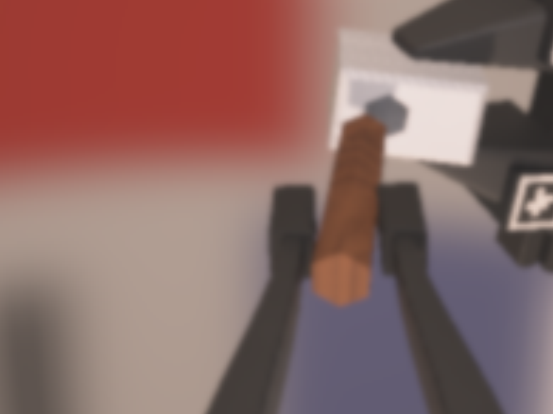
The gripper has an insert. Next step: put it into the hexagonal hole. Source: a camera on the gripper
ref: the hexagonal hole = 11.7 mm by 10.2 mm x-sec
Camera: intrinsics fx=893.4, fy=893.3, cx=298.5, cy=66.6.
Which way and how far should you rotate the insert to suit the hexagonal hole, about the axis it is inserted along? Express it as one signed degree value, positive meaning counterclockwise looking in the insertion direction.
-5.8°

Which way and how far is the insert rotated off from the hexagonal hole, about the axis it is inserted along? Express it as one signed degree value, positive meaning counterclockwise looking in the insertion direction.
+5.8°

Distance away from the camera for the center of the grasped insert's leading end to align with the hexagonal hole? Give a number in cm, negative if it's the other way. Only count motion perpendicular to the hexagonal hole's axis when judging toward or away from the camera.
-0.1

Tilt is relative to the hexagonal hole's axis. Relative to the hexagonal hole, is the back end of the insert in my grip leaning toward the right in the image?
No

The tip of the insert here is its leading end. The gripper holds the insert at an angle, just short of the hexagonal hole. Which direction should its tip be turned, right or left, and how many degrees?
Left, 7.0 degrees
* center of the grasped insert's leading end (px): (363, 135)
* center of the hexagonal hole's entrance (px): (385, 117)
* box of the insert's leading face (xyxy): [341, 113, 386, 156]
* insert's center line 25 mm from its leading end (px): (354, 196)
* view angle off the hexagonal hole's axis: 25.6°
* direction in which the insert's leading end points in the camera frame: [0.14, -0.41, 0.90]
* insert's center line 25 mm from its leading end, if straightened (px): (369, 191)
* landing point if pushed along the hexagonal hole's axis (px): (362, 122)
